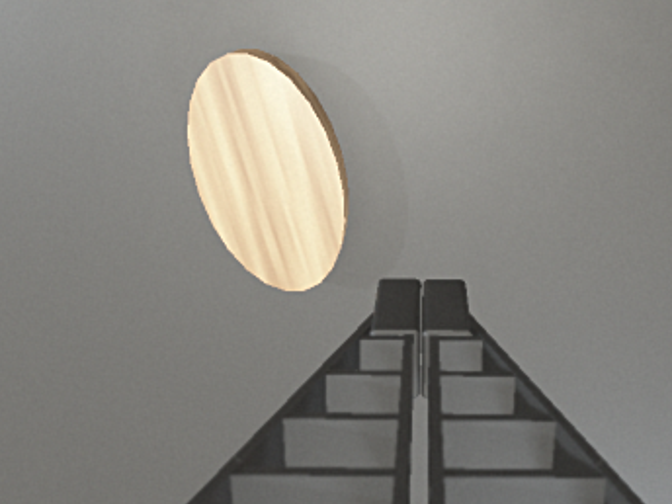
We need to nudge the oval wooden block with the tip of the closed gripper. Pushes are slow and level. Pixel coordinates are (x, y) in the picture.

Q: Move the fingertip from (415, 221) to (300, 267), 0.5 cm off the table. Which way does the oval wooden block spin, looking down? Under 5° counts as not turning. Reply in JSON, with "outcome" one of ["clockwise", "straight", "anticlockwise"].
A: {"outcome": "clockwise"}
